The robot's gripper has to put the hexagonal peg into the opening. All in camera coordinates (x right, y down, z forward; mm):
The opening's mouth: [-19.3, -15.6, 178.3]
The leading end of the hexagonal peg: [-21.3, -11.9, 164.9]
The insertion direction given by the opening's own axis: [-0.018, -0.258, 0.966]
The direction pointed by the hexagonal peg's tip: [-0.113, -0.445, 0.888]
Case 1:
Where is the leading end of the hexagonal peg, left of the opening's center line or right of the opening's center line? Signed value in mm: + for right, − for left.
-2.2
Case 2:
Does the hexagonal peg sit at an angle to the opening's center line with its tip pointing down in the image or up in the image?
up
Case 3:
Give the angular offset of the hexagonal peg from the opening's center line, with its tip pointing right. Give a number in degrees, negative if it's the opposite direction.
-5
